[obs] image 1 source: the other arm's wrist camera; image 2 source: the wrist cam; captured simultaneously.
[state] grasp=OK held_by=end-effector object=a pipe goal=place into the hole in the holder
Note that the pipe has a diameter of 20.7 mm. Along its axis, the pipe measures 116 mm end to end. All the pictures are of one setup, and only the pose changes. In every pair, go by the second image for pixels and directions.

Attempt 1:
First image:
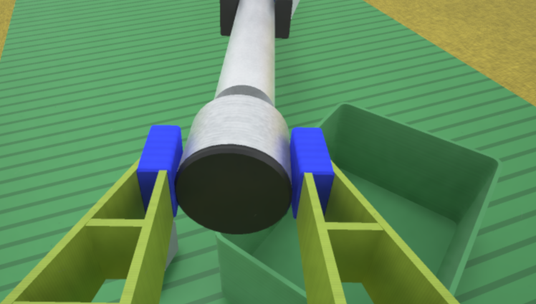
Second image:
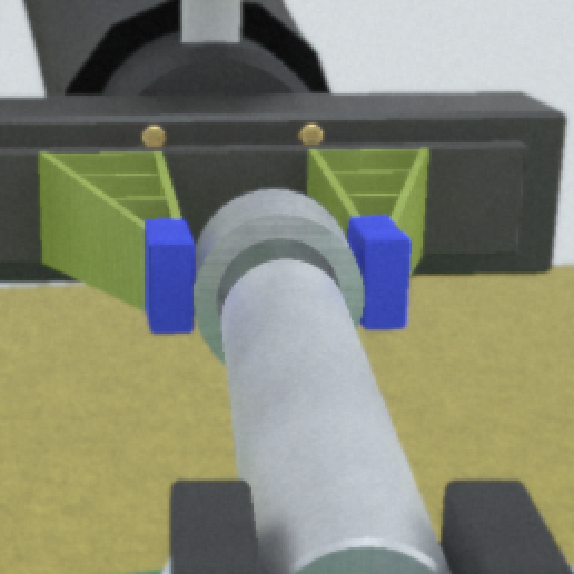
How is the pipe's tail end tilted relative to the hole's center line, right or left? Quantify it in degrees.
right, 0.1°
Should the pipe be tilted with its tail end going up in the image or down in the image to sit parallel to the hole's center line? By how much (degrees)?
up, 0.2°
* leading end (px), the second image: (284, 321)
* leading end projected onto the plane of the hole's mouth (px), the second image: (278, 300)
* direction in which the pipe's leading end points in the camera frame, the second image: [0.00, -0.43, 0.90]

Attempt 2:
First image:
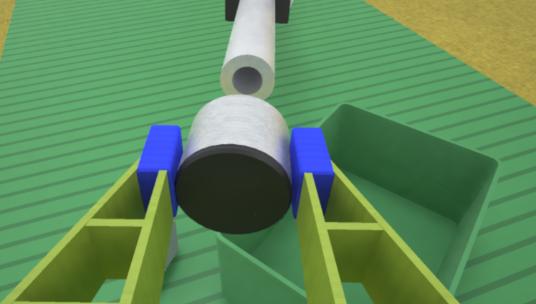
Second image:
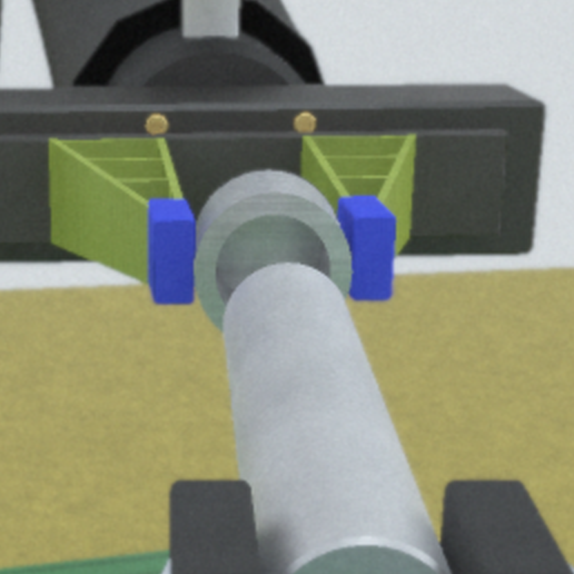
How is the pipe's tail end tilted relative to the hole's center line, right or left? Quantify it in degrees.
0.0°
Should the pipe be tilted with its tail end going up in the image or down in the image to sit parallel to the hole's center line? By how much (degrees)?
0.0°
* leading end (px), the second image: (285, 325)
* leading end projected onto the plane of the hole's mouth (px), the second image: (273, 272)
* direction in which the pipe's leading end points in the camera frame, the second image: [0.00, -0.42, 0.91]
